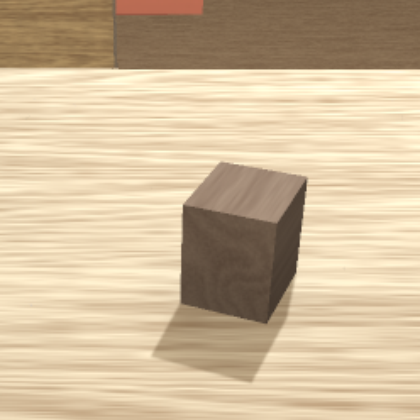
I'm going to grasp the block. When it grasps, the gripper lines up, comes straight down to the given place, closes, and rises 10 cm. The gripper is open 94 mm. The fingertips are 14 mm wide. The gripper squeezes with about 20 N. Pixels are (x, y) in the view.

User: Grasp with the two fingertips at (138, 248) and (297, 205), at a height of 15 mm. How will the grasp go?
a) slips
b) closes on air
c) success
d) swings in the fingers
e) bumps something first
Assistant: a
